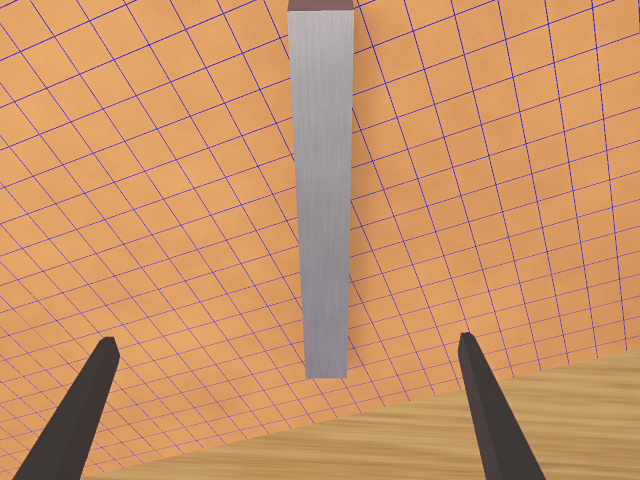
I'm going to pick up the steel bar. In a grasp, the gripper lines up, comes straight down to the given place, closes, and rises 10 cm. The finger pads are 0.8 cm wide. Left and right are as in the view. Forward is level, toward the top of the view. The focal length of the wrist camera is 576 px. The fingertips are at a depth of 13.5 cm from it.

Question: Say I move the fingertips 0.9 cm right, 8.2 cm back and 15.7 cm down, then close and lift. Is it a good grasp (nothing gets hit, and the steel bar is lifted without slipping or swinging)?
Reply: Yes

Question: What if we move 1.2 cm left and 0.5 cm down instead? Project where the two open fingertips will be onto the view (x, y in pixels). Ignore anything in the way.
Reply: [75, 330] and [407, 326]

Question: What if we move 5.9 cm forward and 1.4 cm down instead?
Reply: [71, 81] and [491, 73]

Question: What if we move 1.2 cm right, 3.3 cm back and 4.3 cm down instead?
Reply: [212, 314] and [456, 311]

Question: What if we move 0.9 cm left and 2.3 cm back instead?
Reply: [102, 404] and [412, 401]

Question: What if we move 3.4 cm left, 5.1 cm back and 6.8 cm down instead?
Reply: [107, 301] and [317, 298]

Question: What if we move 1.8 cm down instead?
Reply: [136, 293] and [446, 289]

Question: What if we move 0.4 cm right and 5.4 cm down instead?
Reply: [179, 212] and [439, 208]
